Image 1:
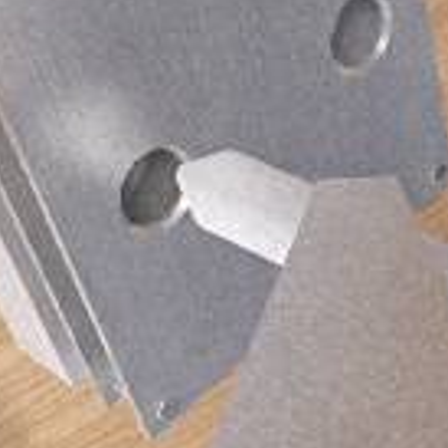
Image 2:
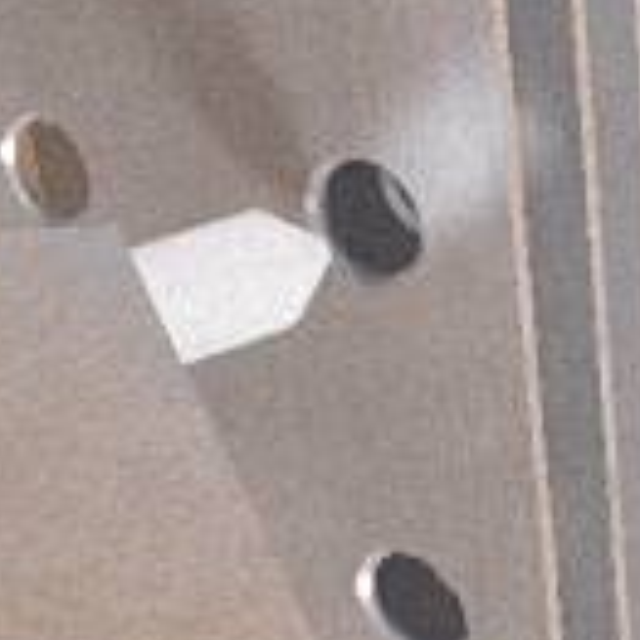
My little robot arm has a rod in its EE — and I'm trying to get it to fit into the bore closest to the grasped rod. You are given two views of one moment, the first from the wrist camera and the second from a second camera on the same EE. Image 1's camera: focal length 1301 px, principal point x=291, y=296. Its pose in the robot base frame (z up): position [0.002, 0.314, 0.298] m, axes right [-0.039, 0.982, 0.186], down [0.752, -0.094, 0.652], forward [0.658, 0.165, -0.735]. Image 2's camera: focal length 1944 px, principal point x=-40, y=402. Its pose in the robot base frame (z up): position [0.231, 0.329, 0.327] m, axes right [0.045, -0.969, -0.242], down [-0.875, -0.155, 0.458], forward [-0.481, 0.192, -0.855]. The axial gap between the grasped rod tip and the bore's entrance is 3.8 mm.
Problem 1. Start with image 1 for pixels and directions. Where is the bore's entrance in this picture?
x=157, y=191

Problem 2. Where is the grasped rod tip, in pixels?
x=183, y=172

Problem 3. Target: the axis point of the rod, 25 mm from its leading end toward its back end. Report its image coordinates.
x=295, y=223

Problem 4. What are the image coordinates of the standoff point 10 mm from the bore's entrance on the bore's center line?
x=193, y=210

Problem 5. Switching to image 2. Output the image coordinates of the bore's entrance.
x=363, y=222

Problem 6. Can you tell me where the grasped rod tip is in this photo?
x=318, y=252

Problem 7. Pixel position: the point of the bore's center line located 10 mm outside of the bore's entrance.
x=309, y=254

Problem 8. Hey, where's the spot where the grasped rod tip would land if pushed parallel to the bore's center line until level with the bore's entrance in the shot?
x=338, y=240

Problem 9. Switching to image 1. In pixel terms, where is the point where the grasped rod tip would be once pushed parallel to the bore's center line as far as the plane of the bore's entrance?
x=169, y=165

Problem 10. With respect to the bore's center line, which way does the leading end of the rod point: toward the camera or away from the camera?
Toward

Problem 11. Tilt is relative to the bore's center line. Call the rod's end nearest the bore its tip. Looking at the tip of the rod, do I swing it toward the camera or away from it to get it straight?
Away

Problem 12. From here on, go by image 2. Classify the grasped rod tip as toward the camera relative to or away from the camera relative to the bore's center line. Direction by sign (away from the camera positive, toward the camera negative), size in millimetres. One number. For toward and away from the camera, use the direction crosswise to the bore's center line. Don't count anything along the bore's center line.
5

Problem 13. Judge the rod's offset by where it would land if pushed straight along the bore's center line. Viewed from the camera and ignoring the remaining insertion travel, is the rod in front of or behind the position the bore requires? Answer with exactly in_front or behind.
behind
